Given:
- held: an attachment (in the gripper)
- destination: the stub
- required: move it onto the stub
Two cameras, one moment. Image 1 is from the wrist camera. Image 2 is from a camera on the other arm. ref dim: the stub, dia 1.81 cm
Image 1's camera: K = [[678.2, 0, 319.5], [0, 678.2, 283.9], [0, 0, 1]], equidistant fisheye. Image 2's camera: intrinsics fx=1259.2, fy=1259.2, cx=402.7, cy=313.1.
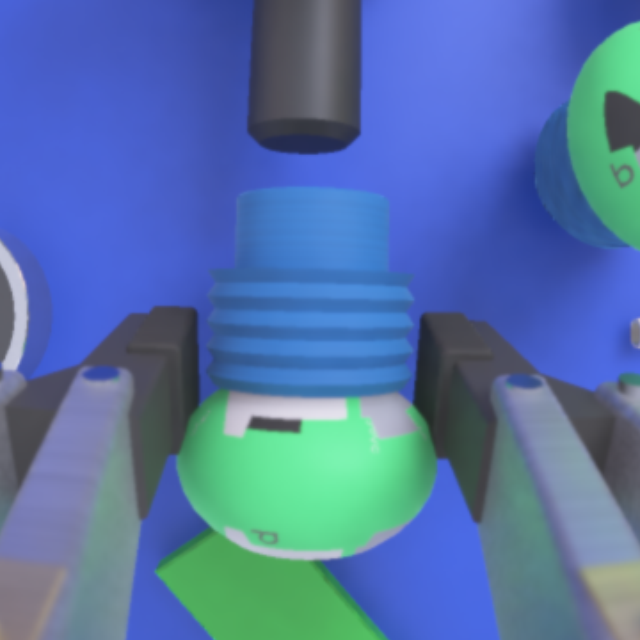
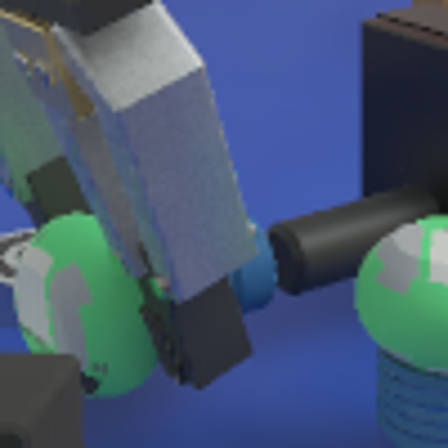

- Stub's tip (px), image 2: (278, 261)
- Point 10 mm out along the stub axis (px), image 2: (242, 272)
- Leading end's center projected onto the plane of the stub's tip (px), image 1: (314, 140)
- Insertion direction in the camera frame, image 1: [0.02, -1.00, 0.02]
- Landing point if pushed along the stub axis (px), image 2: (281, 250)
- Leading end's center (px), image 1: (313, 199)
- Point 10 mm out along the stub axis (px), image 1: (301, 207)
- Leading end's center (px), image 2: (249, 259)
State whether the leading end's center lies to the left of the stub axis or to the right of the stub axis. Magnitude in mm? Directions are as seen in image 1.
Right, 1.7 mm
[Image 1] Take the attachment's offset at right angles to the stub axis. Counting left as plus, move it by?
1.7 mm
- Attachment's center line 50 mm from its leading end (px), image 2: (46, 319)
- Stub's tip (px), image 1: (303, 145)
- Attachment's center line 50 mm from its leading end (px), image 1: (305, 522)
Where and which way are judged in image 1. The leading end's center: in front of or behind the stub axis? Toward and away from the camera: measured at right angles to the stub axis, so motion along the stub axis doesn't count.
In front
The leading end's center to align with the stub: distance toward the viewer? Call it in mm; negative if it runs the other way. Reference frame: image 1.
-3.4
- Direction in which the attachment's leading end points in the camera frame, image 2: [0.77, -0.27, 0.58]
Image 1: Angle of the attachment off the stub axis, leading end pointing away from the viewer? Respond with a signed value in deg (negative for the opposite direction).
0
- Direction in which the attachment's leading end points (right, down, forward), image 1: [0.02, -1.00, 0.02]
